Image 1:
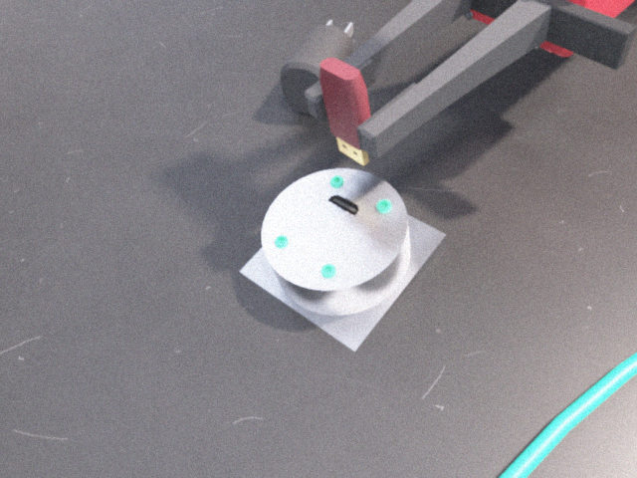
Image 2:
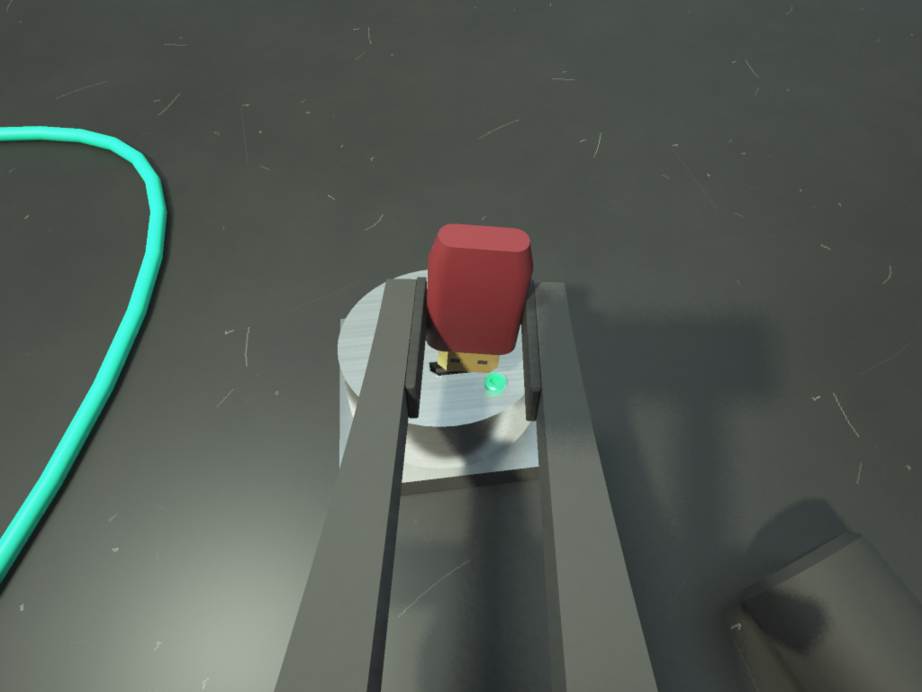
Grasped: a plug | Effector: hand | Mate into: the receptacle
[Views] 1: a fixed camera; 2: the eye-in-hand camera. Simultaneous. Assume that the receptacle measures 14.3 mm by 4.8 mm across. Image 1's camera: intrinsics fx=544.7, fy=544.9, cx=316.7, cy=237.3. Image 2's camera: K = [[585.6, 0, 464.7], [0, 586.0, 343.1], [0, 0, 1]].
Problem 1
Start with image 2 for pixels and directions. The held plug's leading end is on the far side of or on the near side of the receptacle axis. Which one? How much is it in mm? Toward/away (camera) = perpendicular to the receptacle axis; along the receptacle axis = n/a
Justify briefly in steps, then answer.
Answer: Image 2: tip at [467, 364], receptacle at [456, 366]
Image 1: tip at [355, 155], receptacle at [344, 203]
Let g be the gap along the axis, d the offset away from image 2's camera, and s the offset to the right in image 2
s ≈ 2.8 mm
In image 2 it looks 0.5 mm out along the axis: 0.62 g + 0.78 d - 0.01 s = 0.5
In image 1 it looks 17.3 mm out along the axis: 0.62 g - 0.44 d + 0.65 s = 17.3
Solving: g = 16.3 mm, d = -12.3 mm
=> near side, 12.3 mm
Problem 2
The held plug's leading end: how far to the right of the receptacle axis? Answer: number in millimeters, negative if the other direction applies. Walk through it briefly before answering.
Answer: Tip at [467, 364], receptacle at [456, 366]
Gap along the axis ≈ 16.3 mm
Pushed straight in, it lands at [467, 404]
Its miss has a component of 10.7 px right
Scale that way ≈ 3.82 px/mm
Offset = 10.7 / 3.82 = 2.8 mm
=> 2.8
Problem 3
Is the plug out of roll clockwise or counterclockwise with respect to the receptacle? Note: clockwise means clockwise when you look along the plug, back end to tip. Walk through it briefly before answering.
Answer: Across its tip, its midline runs from [437, 362] to [497, 366]
Matched to the receptacle, that would run from [437, 366] to [497, 362]
So it's rolled about 9° clockwise
=> clockwise
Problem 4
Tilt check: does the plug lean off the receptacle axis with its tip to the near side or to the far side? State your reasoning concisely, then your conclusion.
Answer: Tip at [467, 364]
30 mm back along its center line: [479, 273]
If it were straight, that would be at [469, 268]
The difference has a component of 4.9 px to the near side
At about 3.48 px/mm, that's 4.9 / 3.48 = 1.4 mm
Its back end leans asin(1.4 / 30) = 3° that way, so its tip points to the far side
=> far side
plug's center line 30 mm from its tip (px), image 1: [343, 91]
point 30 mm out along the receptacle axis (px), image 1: [332, 153]
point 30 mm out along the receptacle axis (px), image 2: [455, 285]
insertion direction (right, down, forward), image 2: [-0.01, 0.65, 0.76]
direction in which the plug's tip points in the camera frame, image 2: [-0.07, 0.62, 0.78]
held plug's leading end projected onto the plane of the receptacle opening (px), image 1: [360, 181]
